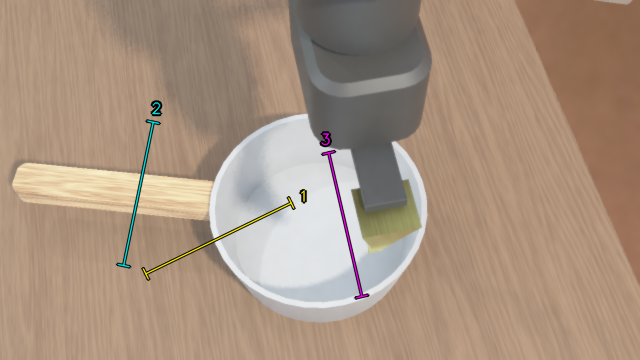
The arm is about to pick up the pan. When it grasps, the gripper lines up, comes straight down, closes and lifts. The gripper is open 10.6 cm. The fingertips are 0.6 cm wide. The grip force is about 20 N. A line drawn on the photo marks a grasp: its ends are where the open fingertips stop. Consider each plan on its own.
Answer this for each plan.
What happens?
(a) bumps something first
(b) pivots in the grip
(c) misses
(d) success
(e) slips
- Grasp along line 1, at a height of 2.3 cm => b
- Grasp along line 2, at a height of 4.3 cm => b
